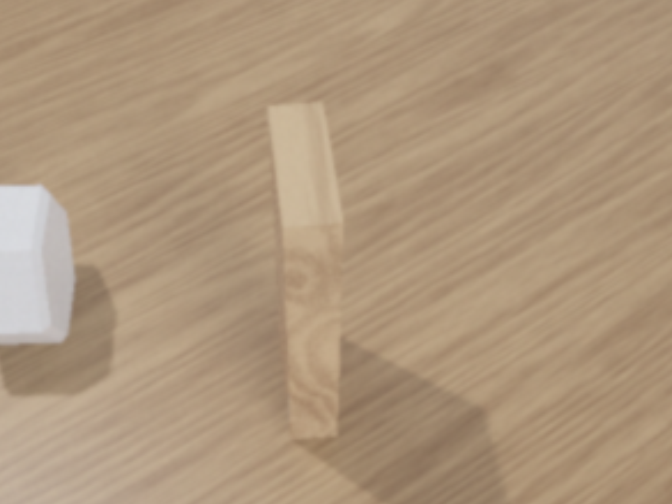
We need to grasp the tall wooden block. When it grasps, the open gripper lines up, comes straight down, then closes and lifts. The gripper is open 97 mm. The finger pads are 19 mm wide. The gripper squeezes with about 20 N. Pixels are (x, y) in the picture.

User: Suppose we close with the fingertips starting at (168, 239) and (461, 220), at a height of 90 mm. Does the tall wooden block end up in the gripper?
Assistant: Yes
